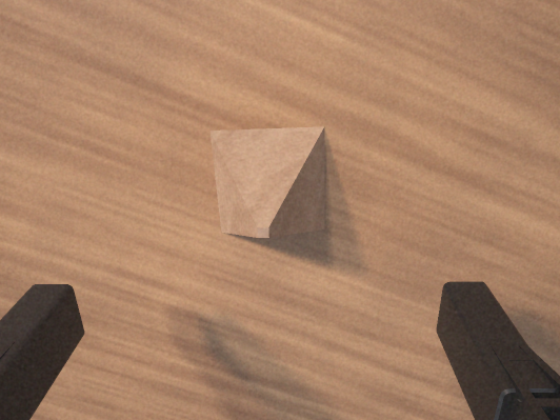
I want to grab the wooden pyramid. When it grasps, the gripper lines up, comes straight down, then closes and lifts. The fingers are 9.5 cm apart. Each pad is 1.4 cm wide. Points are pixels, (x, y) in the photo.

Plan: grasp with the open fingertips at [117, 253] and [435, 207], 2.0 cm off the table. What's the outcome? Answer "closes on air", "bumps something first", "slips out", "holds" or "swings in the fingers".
holds
